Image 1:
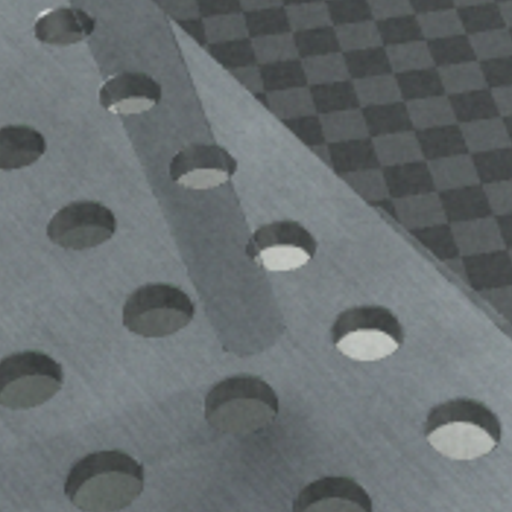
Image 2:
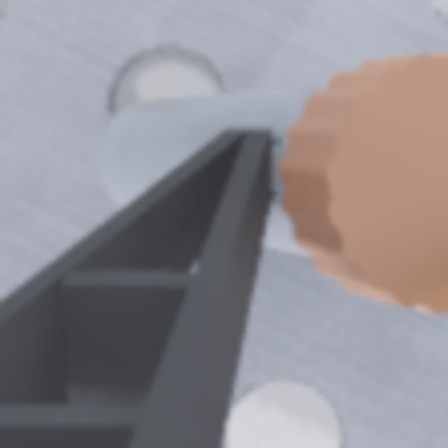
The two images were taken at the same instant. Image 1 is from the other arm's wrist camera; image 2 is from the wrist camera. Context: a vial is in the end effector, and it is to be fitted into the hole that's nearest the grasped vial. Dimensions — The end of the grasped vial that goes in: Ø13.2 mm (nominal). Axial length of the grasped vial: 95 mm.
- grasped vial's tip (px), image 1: (253, 334)
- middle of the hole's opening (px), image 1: (240, 403)
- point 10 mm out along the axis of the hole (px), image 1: (236, 370)
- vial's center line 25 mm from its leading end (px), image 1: (209, 228)
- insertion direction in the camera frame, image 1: [0.00, 0.57, 0.82]
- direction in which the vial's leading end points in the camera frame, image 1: [0.25, 0.68, 0.69]
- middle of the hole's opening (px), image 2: (165, 103)
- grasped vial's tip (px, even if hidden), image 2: (153, 157)
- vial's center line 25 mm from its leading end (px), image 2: (202, 161)
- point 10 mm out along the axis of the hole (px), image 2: (157, 100)
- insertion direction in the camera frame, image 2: [-0.06, 0.17, 0.98]
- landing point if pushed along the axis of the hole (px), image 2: (164, 157)
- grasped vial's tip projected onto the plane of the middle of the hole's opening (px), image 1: (258, 379)
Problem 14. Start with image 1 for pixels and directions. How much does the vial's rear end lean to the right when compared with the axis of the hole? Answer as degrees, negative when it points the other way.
-13
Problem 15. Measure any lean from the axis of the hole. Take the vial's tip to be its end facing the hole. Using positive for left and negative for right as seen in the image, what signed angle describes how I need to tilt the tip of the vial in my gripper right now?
13°
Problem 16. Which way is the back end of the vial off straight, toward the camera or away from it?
Away from the camera, by 11°.
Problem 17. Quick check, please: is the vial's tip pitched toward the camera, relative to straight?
Yes
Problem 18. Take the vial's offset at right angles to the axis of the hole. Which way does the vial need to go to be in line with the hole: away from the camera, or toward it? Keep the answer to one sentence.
It needs to go toward the camera.
